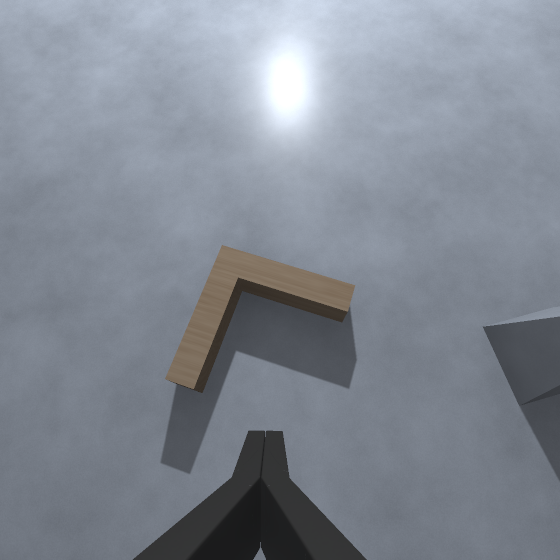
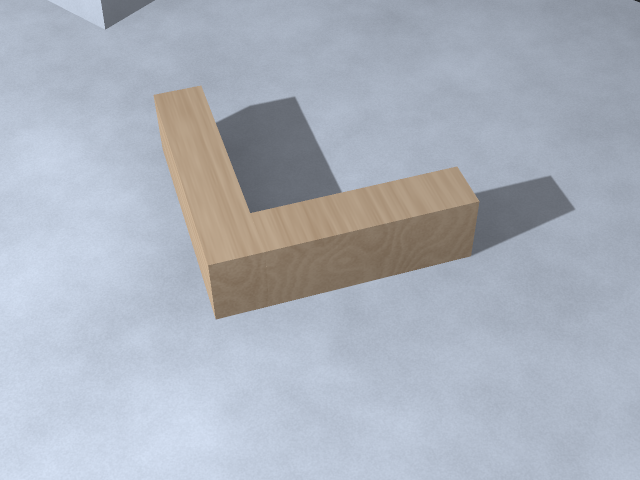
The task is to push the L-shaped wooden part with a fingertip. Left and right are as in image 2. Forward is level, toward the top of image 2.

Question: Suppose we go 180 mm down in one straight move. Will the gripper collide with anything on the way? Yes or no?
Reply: Yes
